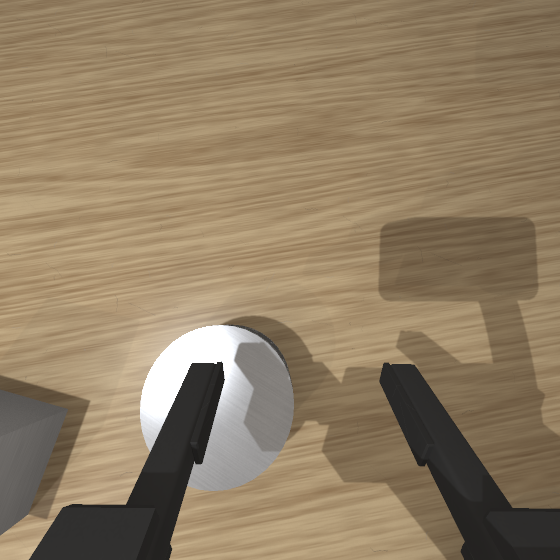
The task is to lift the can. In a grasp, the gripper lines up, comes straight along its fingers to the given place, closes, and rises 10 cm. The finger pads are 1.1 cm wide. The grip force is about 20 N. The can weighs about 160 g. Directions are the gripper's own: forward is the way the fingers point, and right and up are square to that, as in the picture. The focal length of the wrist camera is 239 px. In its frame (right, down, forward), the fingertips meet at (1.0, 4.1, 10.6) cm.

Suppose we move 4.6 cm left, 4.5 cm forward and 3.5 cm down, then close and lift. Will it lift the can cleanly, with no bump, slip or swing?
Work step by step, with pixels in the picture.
Open fingertips: (176, 358) and (279, 359)
Their height above the table: 0.7 cm
Way in: a finger hits the can at (279, 415).
Answer: No.
